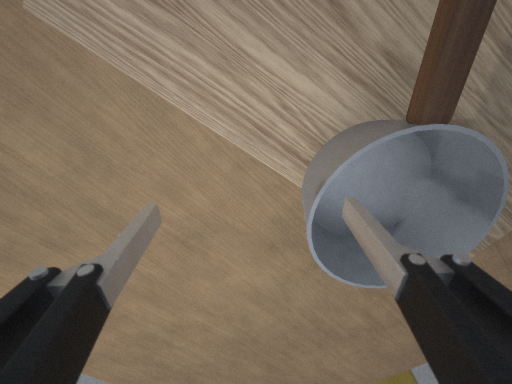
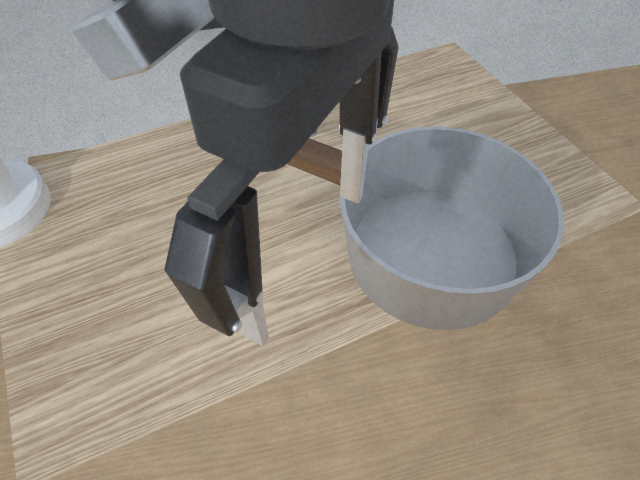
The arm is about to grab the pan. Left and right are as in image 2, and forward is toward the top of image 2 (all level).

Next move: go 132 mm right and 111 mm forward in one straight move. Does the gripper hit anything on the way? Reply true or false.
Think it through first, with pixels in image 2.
Path of the gripper's tip: (308, 259) to (508, 123)
Height above the table: 113 mm to 113 mm
Nothing is in the way.
Answer: false
